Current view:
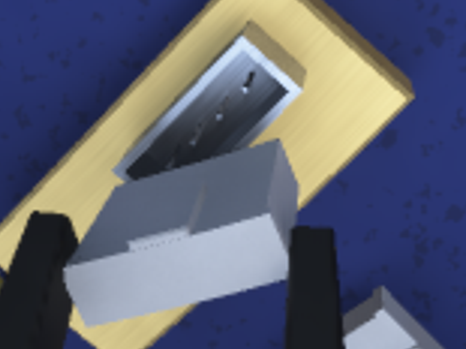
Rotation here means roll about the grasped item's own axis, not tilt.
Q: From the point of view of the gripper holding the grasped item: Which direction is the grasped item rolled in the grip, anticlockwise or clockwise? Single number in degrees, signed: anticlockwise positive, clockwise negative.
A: 19
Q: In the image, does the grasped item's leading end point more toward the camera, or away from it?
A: Away
